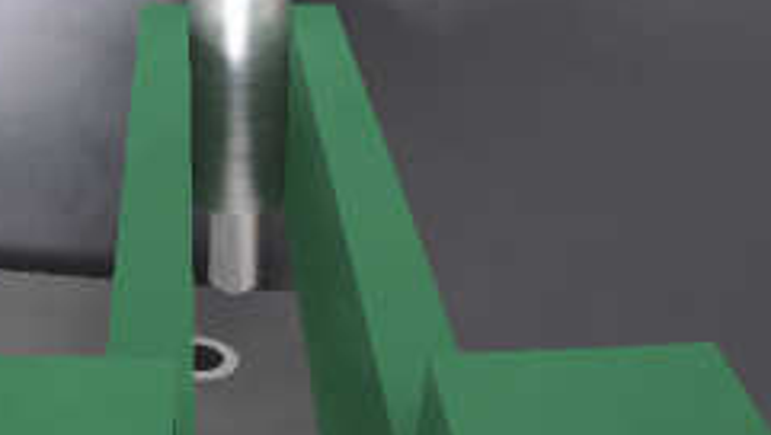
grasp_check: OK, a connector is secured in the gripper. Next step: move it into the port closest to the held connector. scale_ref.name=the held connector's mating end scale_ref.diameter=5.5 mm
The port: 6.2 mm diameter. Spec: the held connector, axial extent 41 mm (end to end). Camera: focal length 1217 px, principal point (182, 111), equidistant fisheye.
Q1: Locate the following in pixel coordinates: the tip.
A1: (234, 284)
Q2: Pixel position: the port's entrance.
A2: (196, 357)
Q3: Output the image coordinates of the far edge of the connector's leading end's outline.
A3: (234, 275)
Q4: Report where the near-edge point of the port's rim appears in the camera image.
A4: (194, 371)
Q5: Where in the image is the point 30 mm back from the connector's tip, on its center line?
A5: (239, 16)
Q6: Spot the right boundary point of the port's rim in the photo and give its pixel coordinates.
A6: (224, 360)
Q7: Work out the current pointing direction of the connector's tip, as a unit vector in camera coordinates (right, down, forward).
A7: [0.00, 0.92, 0.39]
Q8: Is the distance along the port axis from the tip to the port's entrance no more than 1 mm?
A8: no
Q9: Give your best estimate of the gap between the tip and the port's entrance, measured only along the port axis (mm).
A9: 9 mm
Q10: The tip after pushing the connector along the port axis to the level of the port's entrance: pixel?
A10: (226, 354)
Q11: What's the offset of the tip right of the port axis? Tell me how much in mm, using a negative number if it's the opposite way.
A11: 3
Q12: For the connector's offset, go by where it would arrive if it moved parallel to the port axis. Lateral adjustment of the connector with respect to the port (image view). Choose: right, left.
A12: Left
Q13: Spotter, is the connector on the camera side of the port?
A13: No
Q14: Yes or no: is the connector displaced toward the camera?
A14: No
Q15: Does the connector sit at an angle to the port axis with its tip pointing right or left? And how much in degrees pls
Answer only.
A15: right, 4.5°
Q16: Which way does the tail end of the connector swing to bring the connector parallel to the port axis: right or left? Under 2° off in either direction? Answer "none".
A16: right
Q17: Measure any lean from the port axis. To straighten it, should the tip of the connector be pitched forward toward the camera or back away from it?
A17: The tip should be pitched forward toward the camera.
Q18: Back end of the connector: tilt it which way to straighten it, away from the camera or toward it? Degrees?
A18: Away from the camera, 5.2°
